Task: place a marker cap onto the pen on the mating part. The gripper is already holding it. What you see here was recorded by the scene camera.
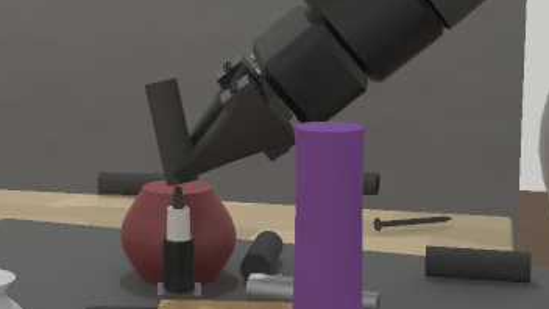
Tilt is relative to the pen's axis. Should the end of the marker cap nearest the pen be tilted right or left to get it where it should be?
left

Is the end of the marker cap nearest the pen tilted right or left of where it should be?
right

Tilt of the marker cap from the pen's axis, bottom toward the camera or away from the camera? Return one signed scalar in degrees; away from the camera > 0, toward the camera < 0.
-7

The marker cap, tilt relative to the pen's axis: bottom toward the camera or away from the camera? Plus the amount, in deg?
7 degrees toward

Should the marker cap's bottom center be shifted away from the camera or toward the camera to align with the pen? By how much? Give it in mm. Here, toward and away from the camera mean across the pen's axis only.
Hard to tell from this view: somewhere between 13.0 mm toward and 4.0 mm away. I'd look again from closer, or from another side.

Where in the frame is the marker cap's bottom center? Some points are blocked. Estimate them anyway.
[182, 182]

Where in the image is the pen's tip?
[178, 187]

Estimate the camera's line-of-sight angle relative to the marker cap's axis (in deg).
85

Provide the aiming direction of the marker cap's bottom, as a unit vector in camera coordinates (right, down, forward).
[0.22, 0.98, 0.02]

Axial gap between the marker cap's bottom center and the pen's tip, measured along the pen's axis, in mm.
2.6 mm

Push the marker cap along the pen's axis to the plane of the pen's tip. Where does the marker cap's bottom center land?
[182, 187]
